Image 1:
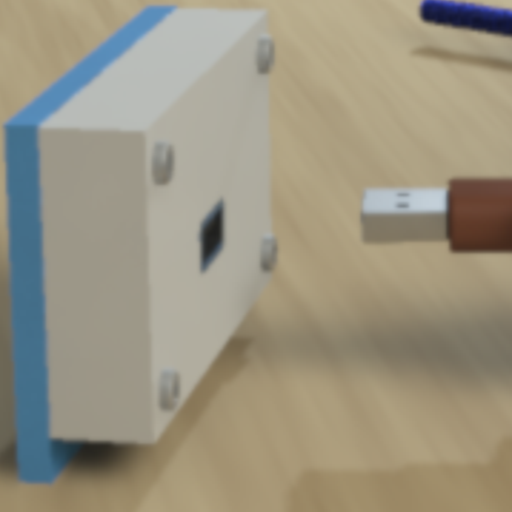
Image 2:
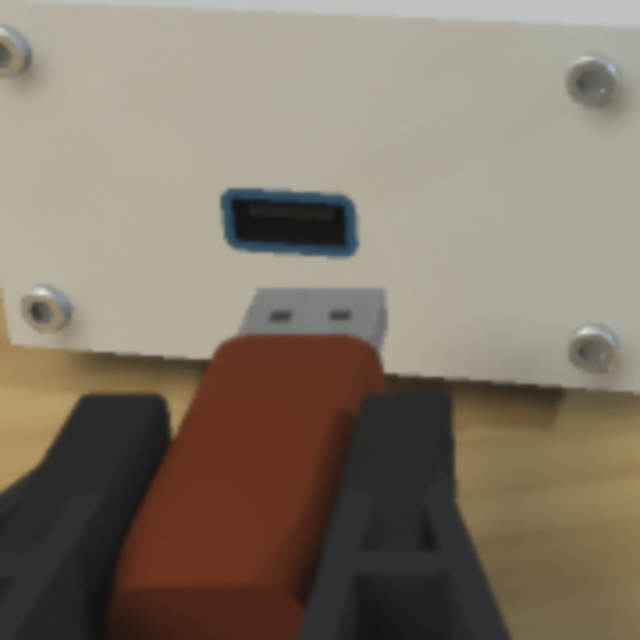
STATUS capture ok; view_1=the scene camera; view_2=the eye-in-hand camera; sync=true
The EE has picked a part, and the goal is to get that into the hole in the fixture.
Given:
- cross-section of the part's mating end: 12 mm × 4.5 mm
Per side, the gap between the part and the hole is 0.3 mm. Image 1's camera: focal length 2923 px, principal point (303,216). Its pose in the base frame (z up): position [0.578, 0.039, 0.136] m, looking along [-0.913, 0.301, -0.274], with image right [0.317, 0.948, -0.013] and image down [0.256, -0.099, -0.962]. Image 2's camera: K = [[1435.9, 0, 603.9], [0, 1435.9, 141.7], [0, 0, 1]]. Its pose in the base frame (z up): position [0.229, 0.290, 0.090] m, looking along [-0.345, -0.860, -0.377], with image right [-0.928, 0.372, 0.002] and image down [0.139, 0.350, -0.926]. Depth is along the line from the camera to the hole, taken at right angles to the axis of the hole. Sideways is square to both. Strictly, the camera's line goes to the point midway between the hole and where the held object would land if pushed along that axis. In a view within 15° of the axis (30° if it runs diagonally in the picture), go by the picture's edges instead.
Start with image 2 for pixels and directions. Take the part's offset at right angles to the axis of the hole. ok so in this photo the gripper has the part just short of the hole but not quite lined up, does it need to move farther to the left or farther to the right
farther to the left
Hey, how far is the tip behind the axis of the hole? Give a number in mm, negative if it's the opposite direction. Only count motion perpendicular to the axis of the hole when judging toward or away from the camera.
-7
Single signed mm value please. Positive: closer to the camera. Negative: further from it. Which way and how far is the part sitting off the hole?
7
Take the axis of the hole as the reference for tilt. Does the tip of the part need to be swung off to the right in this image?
Yes.
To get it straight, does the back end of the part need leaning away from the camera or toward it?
Away from the camera
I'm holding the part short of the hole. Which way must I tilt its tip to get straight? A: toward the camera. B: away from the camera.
A
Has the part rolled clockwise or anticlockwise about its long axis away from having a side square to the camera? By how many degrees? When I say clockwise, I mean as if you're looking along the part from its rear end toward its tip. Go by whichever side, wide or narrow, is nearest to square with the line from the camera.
21.0° anticlockwise
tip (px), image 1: (362,215)
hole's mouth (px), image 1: (212,235)
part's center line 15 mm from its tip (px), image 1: (470,215)
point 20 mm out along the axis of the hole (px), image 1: (355,241)
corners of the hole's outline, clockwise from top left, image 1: (222,205), (222,240), (202,266), (201,230)
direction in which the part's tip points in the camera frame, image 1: [-1.00, 0.01, 0.05]
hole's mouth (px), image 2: (289,222)
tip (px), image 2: (322,307)
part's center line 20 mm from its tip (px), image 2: (281,425)
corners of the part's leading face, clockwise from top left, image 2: (256,286), (385,286), (388,328), (261,329)
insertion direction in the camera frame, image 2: [0.14, -0.37, 0.92]
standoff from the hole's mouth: 19 mm
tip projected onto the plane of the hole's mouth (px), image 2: (380,221)
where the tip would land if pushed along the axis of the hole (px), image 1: (228,210)
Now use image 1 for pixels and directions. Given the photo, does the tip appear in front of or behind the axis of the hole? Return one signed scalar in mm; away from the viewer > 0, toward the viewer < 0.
9
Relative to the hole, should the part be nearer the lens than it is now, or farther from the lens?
Nearer
